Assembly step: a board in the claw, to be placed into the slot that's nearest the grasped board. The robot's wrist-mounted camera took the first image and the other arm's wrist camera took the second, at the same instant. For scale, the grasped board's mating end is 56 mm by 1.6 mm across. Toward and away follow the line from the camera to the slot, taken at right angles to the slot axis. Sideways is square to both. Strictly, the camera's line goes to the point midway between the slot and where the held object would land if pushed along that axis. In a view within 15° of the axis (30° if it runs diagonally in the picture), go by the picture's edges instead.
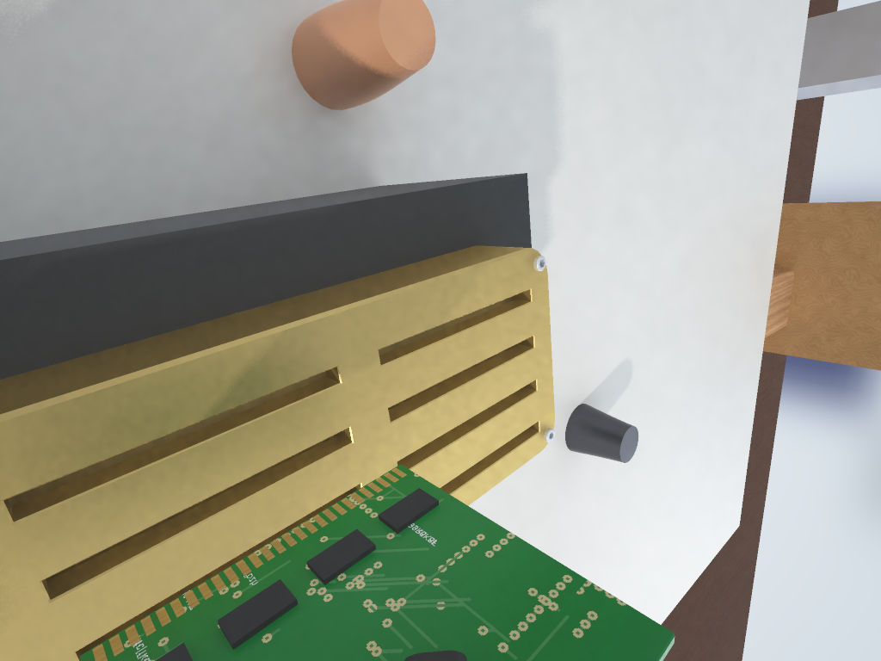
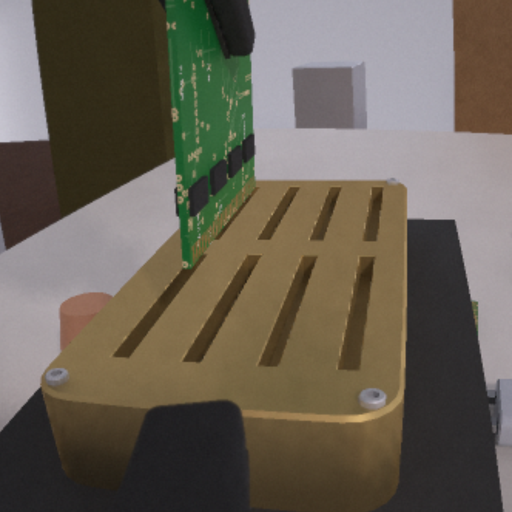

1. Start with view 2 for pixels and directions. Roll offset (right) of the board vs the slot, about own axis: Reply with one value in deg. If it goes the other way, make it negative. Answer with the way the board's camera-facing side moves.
0
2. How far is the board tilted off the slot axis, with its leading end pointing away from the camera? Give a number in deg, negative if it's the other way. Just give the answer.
+1
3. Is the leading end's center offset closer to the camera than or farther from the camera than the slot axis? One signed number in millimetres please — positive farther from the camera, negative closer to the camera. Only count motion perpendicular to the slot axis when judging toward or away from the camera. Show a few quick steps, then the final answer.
View 2: leading end at x=225, y=221, slot at x=227, y=298
View 1: leading end at x=273, y=543, slot at x=226, y=499
Let g be the gap along the axis, d the offset away from view 2's camera, and s the offset to the right in view 2
s ≈ 1.0 mm
In view 2 it looks 17.3 mm out along the axis: 0.91 g + 0.41 d = 17.3
In view 1 it looks 0.7 mm across the axis (right is positive): 1.0 d - 0.05 s = 0.7
Solving: g = 18.7 mm, d = 0.8 mm
So: +0.8
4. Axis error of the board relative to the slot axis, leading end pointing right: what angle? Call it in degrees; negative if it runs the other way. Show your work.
Leading end at x=225, y=221
30 mm back along its center line: x=218, y=88
If it were straight, that would be at x=213, y=89
The difference has a component of 5.2 px right
At about 4.69 px/mm, that's 5.2 / 4.69 = 1.1 mm
Its tail end leans asin(1.1 / 30) = 2° that way, so its leading end points left
So: -2
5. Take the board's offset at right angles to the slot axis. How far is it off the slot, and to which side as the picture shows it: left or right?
1.0 mm to the right
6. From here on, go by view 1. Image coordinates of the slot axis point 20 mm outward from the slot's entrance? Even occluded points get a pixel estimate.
x=270, y=547
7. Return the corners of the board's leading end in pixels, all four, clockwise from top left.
x=86, y=650, x=397, y=465, x=397, y=472, x=90, y=659
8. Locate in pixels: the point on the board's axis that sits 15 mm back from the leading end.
x=317, y=593
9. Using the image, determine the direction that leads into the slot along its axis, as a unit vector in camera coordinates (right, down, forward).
[-0.68, -0.16, 0.72]
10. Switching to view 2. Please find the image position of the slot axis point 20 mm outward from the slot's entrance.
x=220, y=217
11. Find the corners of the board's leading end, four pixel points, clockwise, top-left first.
x=248, y=189, x=254, y=189, x=192, y=268, x=184, y=267
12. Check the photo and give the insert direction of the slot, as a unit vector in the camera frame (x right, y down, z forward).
[0.07, 0.92, 0.39]
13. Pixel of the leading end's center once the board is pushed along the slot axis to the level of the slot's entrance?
x=231, y=297
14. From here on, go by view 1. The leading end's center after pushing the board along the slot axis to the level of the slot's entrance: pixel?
x=232, y=499
